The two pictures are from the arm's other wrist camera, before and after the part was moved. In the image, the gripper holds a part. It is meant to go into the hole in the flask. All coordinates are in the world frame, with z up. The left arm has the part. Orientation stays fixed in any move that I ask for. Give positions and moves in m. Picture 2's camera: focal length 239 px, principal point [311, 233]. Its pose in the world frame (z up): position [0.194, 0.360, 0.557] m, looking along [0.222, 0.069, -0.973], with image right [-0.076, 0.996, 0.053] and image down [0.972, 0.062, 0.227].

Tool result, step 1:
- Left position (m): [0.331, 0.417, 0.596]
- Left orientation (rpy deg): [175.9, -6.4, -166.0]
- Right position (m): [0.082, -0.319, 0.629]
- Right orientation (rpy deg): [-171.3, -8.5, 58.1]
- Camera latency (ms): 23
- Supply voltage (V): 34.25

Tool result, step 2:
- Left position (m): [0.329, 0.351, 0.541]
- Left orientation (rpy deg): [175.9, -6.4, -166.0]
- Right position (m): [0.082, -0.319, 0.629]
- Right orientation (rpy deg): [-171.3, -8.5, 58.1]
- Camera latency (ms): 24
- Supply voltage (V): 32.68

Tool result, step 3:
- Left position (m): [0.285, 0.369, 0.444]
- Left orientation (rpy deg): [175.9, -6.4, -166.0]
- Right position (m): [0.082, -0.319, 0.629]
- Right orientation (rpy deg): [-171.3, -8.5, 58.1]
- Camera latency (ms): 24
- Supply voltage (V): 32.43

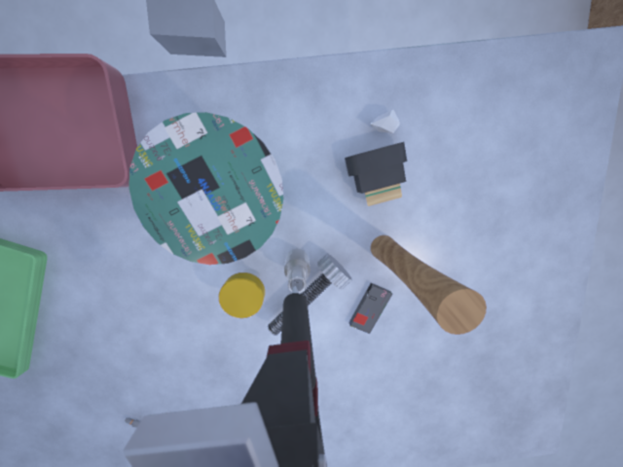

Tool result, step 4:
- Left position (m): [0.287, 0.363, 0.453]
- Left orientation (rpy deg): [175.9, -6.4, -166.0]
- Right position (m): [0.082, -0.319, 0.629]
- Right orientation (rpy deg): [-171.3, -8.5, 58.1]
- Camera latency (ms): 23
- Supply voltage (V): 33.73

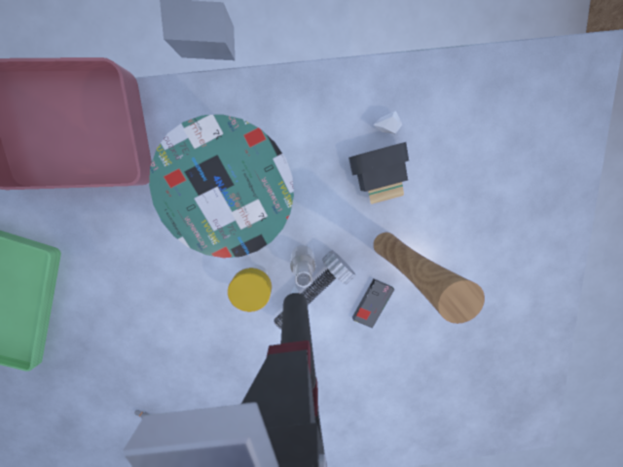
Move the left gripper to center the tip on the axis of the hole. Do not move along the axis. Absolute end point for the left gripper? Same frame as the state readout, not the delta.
[0.285, 0.370, 0.453]
